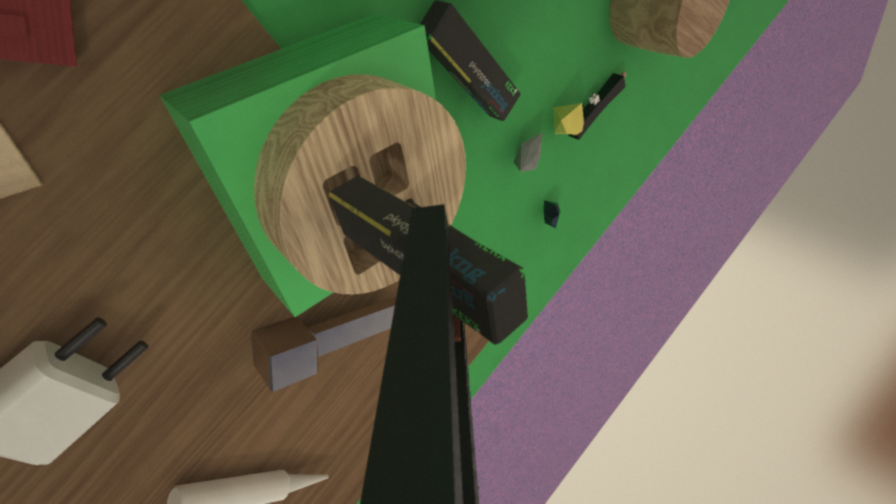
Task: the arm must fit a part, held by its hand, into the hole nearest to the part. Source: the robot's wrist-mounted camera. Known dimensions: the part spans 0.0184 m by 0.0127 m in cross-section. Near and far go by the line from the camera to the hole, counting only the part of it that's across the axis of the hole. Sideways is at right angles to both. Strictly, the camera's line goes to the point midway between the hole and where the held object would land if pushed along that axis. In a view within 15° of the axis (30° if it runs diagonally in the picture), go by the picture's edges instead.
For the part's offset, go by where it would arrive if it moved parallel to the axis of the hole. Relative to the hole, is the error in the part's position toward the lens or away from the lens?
Toward the lens

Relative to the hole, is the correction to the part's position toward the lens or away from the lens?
Away from the lens

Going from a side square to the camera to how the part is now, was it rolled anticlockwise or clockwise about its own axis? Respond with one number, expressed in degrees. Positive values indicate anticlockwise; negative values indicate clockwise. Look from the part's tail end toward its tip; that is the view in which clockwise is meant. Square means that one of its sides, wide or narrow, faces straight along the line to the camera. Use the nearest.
-32

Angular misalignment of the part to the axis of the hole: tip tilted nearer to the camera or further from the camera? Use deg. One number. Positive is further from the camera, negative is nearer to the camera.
1

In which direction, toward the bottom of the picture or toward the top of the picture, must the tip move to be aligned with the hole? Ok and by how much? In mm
up, 1.6 mm

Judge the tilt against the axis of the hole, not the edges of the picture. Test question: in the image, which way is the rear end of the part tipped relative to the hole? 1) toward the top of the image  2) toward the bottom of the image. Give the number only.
1

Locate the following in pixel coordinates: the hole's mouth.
[347, 196]

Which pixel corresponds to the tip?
[351, 205]

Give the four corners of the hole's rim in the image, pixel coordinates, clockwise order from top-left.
[320, 182], [356, 163], [370, 209], [338, 228]

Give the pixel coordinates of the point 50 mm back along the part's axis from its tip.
[451, 270]

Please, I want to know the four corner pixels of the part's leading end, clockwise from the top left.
[329, 192], [357, 176], [371, 217], [345, 233]

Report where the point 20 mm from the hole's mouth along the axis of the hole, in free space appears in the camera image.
[379, 220]

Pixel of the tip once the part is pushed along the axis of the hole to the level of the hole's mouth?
[339, 197]
